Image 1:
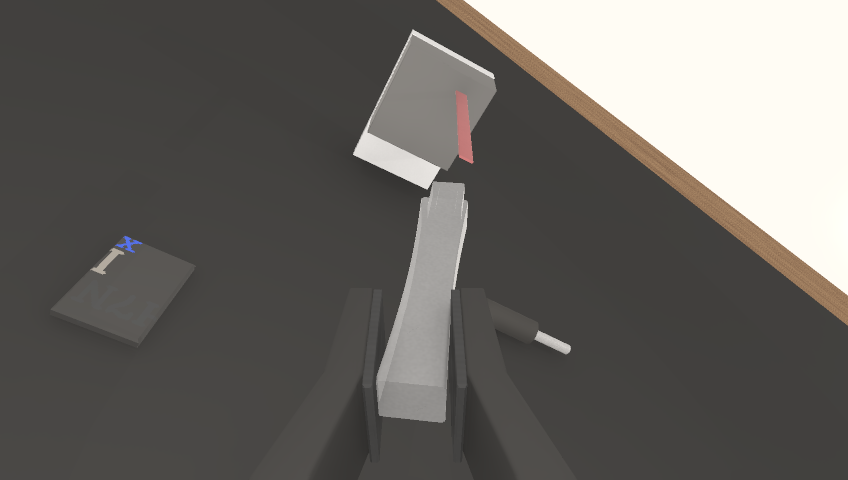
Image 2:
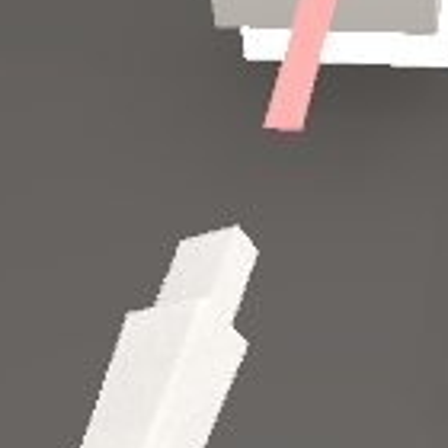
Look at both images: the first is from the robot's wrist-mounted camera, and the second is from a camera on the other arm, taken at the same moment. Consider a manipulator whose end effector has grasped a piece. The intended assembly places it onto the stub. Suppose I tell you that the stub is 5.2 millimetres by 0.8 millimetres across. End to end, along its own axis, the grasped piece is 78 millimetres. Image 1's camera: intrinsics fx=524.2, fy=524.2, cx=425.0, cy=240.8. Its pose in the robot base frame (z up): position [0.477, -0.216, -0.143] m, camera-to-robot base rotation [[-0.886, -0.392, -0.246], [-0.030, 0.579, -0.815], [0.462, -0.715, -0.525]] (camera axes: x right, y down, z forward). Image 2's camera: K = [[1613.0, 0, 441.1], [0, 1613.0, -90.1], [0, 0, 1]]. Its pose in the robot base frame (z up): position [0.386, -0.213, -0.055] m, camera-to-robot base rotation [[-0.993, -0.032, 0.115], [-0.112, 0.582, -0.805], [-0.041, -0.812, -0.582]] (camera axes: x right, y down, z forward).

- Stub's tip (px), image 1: (466, 159)
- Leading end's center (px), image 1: (448, 189)
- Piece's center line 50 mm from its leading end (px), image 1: (428, 299)
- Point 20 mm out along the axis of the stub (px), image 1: (468, 189)
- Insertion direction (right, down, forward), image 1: [0.03, -0.58, 0.81]
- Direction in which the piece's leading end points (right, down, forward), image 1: [0.13, -0.58, 0.81]
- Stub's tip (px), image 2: (282, 126)
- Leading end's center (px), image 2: (220, 243)
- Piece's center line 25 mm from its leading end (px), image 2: (157, 406)
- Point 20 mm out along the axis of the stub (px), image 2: (253, 233)
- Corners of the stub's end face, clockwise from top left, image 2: (264, 123), (301, 125), (301, 129), (264, 128)
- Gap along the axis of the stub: 19 mm
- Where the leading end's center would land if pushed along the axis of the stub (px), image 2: (250, 141)
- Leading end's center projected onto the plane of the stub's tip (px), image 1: (448, 160)
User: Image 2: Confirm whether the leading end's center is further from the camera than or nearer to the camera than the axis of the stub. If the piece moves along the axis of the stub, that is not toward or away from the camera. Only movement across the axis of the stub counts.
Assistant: Further
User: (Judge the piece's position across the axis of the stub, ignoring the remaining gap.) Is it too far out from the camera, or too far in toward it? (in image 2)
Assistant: Too far out from the camera, 5 mm.
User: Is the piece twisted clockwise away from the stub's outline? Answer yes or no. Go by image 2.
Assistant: No
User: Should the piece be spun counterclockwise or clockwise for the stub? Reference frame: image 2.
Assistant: Clockwise
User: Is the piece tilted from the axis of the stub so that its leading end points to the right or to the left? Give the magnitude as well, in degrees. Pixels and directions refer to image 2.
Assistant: Right, 4°
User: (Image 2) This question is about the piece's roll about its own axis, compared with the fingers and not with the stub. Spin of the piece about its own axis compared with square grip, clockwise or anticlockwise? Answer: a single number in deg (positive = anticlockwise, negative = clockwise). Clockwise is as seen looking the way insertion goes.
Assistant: 0
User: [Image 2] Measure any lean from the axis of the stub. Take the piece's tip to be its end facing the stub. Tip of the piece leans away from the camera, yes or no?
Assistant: No
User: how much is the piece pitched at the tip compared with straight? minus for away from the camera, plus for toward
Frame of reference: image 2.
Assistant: +4°
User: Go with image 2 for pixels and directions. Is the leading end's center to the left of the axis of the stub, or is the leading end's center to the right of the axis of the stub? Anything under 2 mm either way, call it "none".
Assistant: Left
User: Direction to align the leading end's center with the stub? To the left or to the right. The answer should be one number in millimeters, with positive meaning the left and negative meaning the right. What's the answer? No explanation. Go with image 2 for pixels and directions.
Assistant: -4
